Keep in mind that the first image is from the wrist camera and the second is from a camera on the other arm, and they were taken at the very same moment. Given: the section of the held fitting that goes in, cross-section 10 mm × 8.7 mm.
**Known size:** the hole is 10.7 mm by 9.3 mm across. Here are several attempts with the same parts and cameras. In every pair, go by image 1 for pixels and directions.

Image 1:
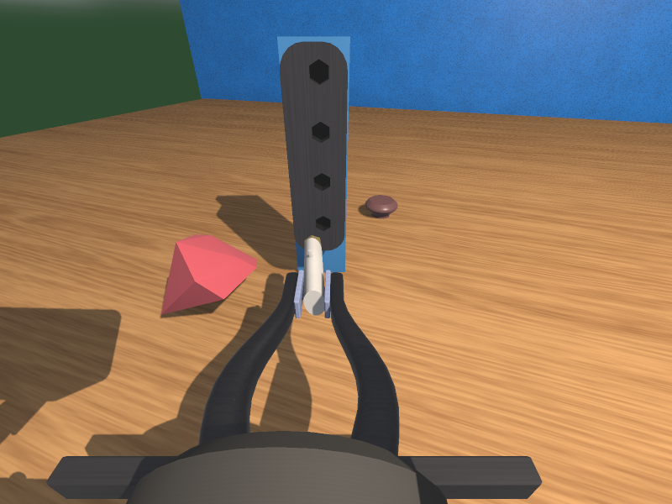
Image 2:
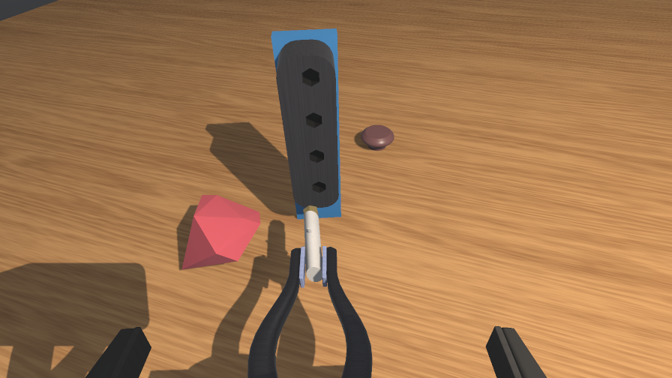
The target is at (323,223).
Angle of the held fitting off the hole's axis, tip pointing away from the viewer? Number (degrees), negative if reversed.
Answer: 0
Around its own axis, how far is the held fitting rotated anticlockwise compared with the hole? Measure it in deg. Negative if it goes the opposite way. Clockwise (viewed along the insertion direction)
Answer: 8
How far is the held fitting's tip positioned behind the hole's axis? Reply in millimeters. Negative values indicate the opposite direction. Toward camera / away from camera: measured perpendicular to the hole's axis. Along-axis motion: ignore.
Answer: 0.4
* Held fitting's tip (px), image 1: (313,242)
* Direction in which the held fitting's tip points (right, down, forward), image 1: [-0.08, -0.56, 0.82]
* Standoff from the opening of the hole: 21.4 mm

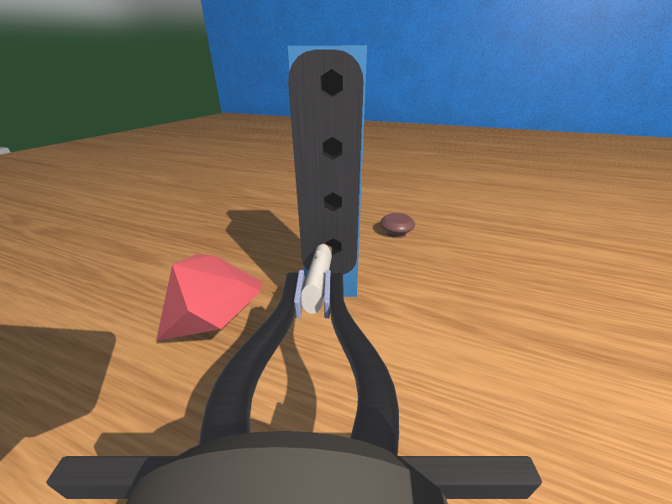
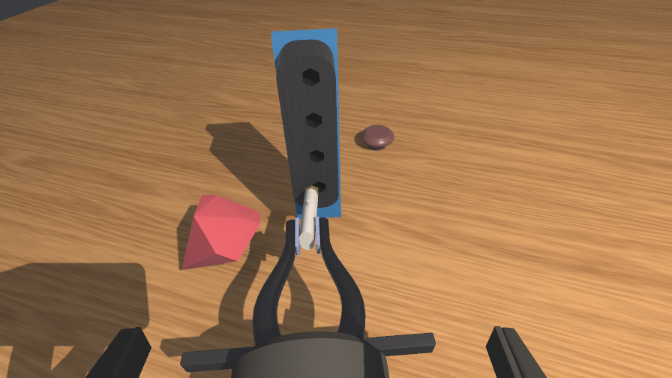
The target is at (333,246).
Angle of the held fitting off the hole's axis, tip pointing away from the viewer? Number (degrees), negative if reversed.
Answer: 6
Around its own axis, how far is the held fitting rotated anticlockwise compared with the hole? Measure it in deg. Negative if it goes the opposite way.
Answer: 0
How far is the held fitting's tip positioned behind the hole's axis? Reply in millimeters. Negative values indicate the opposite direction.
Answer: 2.9
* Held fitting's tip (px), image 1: (324,250)
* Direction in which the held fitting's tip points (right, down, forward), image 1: [0.08, -0.42, 0.90]
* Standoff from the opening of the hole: 0.7 mm

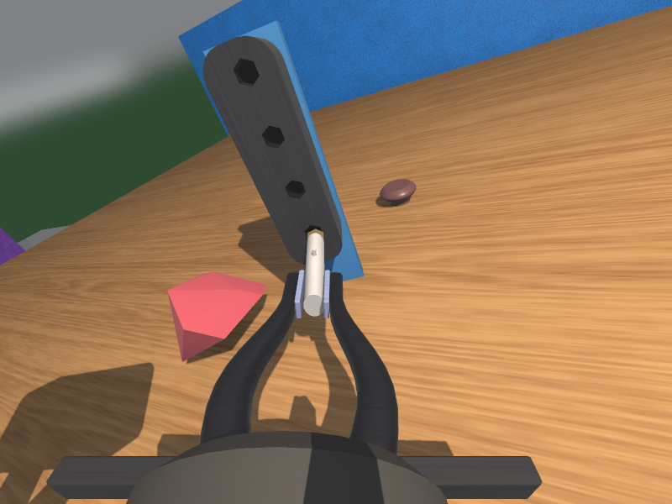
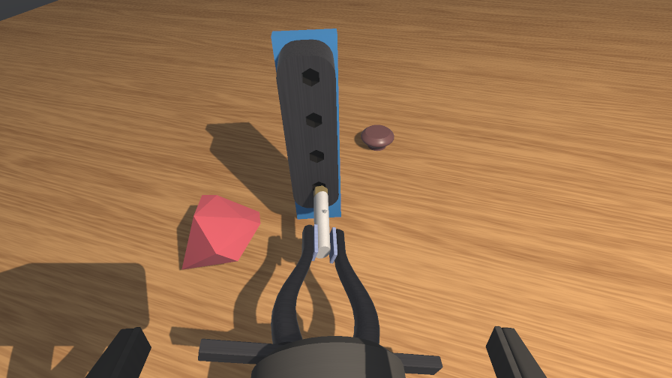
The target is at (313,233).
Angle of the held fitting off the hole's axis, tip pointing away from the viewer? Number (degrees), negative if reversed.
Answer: -7
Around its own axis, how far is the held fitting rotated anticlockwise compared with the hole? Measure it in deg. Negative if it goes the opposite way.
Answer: -18
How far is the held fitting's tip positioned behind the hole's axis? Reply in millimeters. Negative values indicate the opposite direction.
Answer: 0.5
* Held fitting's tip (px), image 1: (315,235)
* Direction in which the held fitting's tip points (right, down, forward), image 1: [-0.04, -0.66, 0.75]
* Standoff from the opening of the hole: 1.6 mm

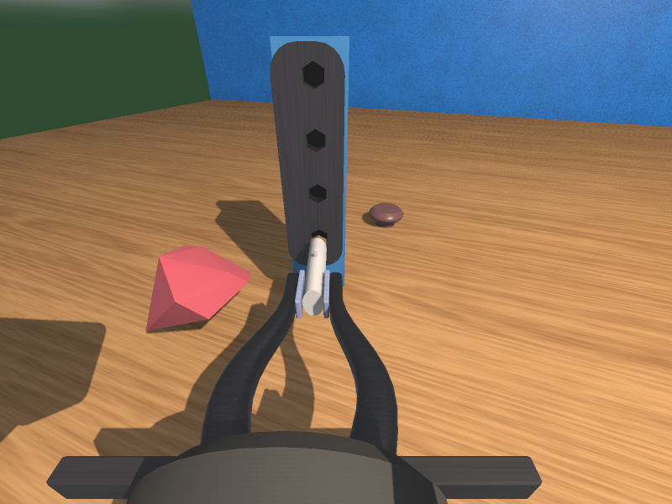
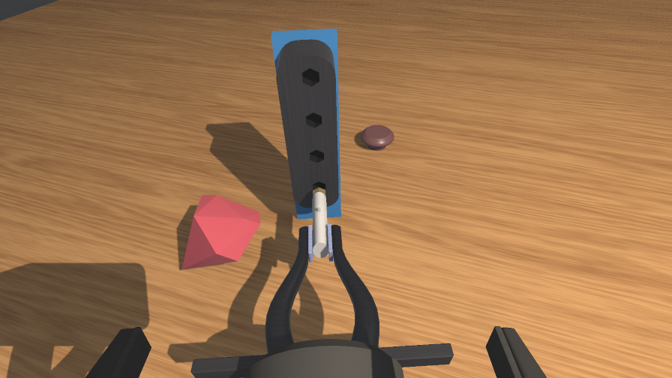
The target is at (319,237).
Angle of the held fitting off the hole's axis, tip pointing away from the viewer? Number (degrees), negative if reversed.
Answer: 0
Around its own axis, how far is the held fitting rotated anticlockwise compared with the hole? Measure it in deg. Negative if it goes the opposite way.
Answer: 0
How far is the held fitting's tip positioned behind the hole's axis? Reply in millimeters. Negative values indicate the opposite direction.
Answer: 0.0
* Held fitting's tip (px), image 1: (318,242)
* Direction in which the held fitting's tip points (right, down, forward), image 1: [0.00, -0.56, 0.83]
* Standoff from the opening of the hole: 5.3 mm

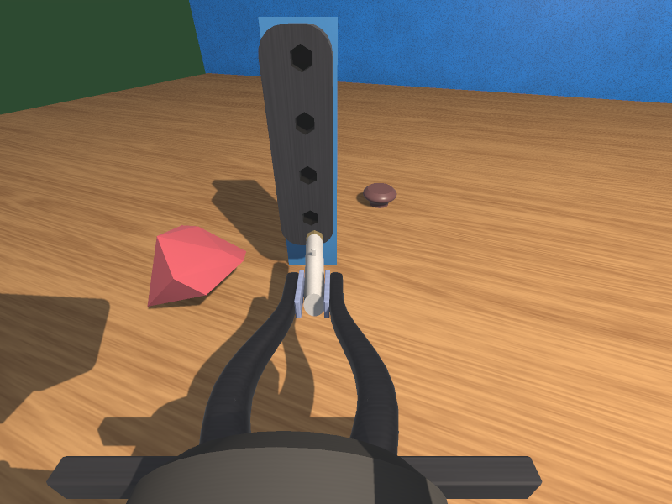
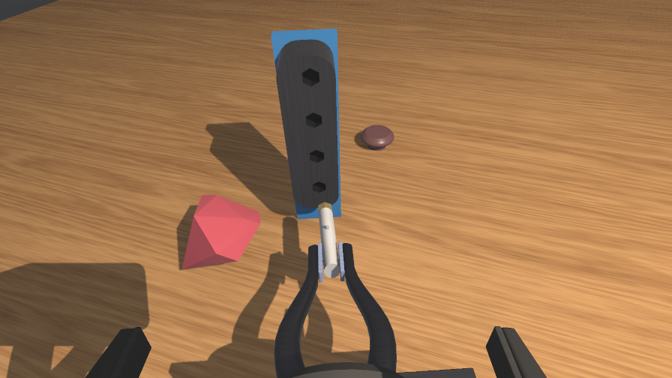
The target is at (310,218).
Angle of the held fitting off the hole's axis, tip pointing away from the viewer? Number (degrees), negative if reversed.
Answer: -1
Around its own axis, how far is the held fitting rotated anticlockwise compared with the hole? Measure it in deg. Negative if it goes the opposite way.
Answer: 0
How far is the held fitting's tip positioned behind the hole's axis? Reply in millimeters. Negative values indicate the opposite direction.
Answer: 0.9
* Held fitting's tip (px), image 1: (314,237)
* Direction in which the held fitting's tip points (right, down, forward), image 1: [-0.05, -0.64, 0.77]
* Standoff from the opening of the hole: 17.8 mm

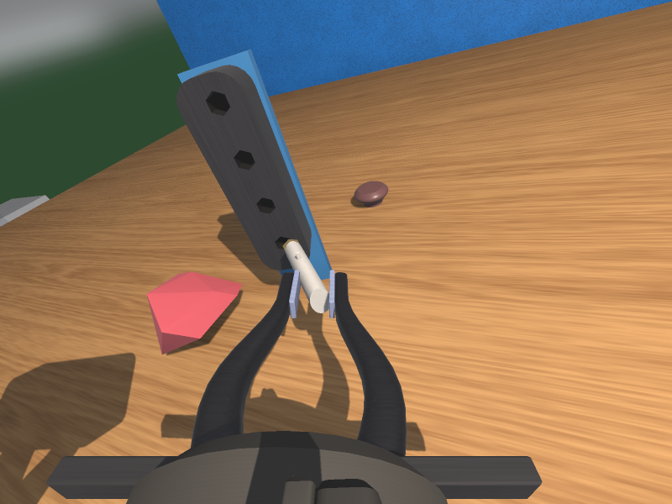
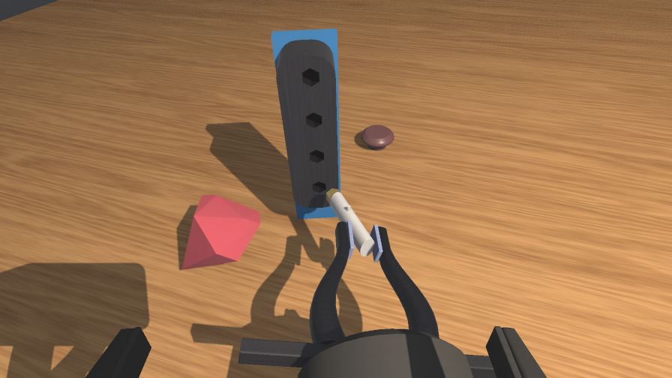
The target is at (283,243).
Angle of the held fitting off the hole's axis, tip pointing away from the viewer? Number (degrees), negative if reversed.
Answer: 11
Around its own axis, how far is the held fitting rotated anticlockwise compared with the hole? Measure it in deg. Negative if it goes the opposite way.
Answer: -2
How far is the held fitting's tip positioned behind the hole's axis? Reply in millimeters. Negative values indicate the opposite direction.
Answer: -9.5
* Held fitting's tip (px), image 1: (291,246)
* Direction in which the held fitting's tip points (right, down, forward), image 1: [-0.38, -0.50, 0.78]
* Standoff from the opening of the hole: 13.5 mm
